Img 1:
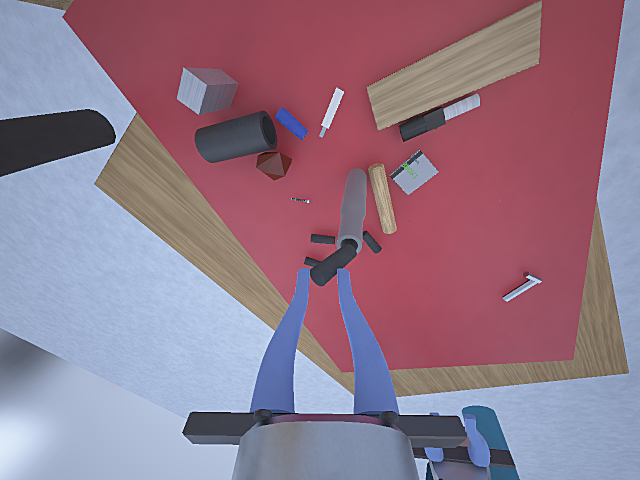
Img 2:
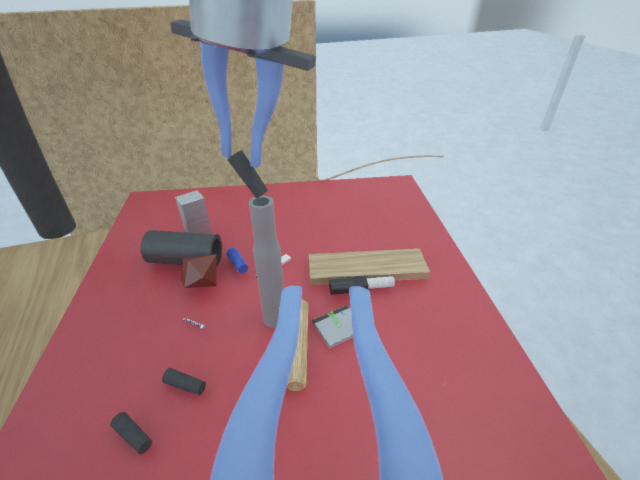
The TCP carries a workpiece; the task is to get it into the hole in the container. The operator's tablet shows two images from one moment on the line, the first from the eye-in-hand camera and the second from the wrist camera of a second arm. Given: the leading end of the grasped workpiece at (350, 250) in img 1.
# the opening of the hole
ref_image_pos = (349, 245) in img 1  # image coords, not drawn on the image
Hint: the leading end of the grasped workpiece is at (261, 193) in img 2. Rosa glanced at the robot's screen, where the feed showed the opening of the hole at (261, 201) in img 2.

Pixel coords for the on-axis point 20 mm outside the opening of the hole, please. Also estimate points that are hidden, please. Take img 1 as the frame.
(347, 264)

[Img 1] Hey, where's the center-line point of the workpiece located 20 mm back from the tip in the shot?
(331, 266)

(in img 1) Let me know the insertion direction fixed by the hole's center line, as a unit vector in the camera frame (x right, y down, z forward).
[0.17, -0.58, 0.80]

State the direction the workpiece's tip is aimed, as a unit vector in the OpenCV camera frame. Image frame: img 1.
[0.67, -0.44, 0.60]

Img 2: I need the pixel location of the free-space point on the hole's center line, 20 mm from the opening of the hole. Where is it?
(258, 177)

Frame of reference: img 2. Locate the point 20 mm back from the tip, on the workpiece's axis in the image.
(245, 170)

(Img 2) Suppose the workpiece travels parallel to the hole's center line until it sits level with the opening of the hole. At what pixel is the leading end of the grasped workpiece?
(262, 201)

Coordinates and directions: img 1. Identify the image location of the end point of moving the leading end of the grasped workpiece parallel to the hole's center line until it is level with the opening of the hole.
(350, 245)

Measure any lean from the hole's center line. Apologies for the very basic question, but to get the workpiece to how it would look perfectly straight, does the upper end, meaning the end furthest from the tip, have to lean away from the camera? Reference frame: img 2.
No

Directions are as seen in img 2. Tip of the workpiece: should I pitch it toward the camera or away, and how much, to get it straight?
Away, 17°

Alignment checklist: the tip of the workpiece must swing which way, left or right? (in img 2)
left

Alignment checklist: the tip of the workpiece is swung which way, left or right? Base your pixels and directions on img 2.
right

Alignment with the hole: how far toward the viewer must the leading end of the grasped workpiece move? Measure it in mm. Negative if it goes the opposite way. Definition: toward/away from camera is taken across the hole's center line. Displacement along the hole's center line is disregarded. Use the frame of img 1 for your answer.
-1

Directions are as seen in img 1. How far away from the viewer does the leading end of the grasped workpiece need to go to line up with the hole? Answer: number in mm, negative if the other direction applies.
1
